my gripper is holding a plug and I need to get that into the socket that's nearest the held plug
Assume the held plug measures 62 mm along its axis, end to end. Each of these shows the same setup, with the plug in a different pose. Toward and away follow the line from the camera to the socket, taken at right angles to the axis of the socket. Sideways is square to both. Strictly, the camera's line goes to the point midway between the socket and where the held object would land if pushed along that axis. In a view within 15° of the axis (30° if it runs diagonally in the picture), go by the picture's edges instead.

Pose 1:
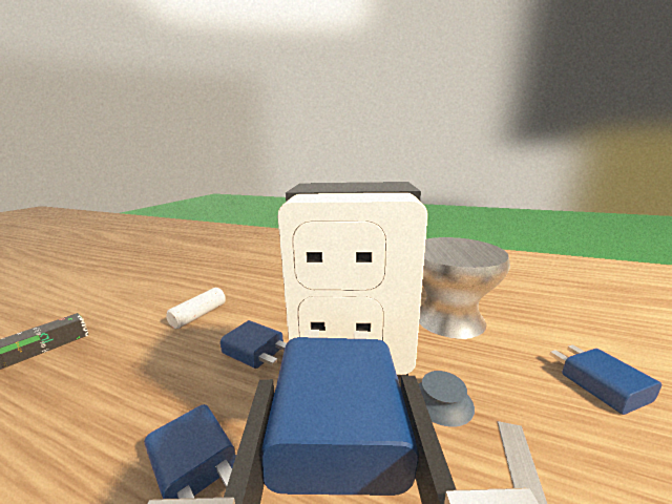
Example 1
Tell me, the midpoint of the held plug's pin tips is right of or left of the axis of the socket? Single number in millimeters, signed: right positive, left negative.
-1.6

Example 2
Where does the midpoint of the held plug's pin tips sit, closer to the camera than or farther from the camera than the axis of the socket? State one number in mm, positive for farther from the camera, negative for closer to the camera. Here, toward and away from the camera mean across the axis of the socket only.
-1.7

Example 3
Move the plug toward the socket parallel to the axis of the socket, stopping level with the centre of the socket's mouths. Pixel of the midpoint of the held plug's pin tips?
(337, 323)

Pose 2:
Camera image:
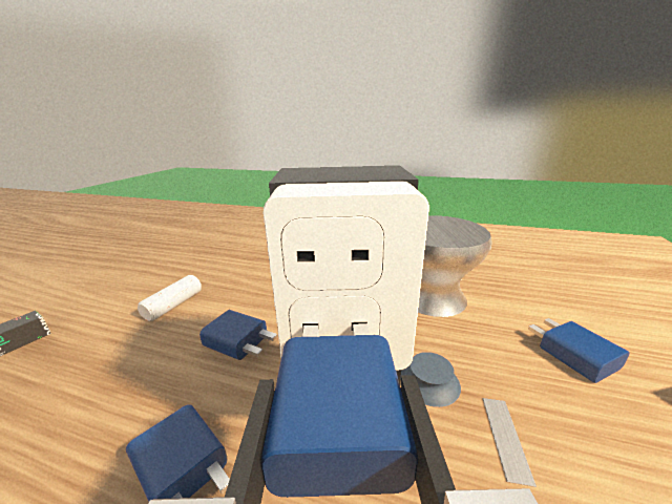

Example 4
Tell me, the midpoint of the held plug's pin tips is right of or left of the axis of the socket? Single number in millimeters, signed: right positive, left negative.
0.4

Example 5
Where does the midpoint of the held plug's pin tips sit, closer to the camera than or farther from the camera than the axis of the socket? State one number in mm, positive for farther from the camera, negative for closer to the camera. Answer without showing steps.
0.0

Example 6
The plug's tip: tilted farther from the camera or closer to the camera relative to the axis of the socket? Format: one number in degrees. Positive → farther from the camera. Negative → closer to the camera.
0

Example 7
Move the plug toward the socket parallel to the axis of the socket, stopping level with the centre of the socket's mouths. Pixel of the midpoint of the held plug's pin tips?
(335, 327)

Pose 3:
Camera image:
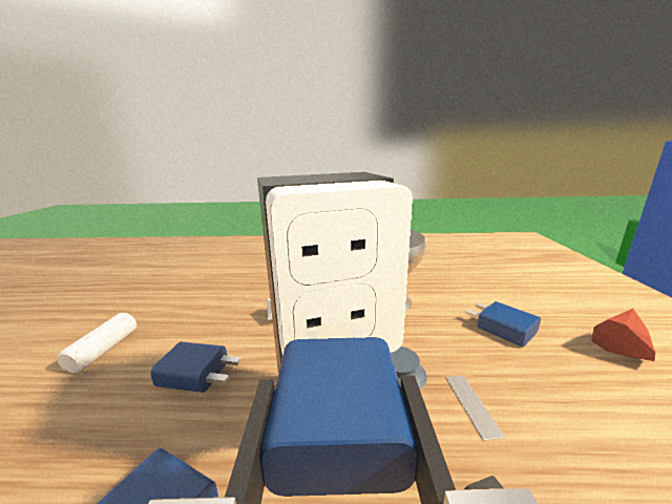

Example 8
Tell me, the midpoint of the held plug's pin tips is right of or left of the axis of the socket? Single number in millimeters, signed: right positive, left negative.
-3.4

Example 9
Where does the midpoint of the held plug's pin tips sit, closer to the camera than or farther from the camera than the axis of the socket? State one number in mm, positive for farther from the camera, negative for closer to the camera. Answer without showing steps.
1.4

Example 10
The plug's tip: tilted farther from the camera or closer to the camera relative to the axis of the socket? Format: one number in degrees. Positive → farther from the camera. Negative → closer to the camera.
7

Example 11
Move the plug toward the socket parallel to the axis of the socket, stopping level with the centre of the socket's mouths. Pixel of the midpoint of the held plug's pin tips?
(331, 324)
